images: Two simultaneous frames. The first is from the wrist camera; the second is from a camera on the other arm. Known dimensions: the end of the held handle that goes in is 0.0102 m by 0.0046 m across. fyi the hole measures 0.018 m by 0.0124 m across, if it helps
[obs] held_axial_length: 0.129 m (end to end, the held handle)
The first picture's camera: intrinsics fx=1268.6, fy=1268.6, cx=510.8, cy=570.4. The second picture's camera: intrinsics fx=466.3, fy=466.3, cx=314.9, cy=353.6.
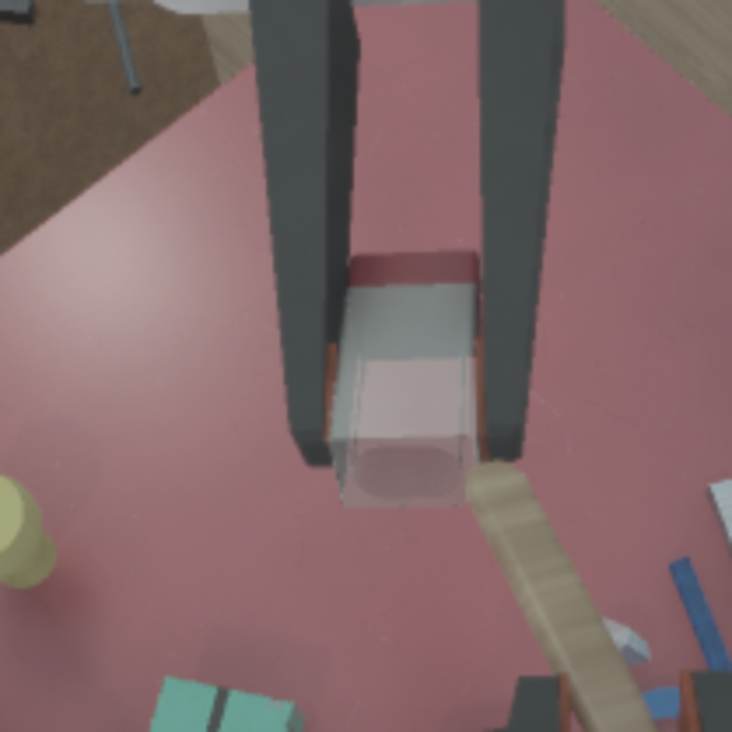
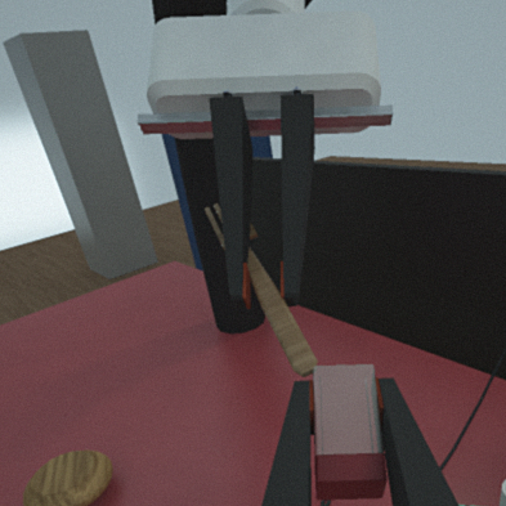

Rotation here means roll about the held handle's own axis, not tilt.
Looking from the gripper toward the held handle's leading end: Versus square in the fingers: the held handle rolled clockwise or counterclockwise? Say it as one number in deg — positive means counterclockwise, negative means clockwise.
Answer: -9

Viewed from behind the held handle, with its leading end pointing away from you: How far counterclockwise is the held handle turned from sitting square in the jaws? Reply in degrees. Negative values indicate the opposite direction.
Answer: -9

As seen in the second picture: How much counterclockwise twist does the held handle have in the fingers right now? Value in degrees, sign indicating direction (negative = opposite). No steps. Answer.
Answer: 9

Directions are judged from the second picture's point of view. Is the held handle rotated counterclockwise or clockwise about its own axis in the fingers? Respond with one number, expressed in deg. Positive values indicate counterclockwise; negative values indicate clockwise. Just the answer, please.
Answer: 9
